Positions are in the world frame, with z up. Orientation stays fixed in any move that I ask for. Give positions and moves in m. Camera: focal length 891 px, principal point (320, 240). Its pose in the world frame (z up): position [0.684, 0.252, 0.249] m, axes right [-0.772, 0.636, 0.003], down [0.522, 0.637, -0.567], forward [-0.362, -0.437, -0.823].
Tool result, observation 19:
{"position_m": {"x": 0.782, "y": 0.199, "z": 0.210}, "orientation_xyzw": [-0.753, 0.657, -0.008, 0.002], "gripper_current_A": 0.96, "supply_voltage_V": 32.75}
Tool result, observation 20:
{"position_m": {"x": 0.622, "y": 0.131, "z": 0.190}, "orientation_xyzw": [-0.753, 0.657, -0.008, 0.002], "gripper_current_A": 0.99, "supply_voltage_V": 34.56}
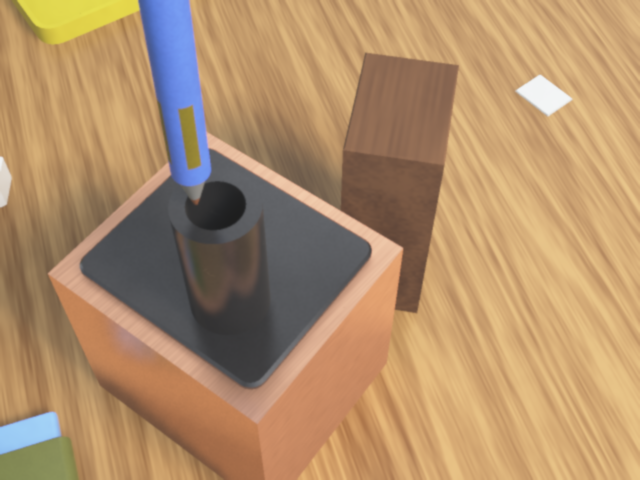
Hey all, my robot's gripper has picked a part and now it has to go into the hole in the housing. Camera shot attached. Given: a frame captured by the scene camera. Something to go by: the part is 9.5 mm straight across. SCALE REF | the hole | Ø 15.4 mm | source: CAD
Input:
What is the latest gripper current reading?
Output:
0.99 A
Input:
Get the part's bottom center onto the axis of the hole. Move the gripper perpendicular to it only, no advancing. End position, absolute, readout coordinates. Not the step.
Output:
{"x": 0.618, "y": 0.134, "z": 0.190}
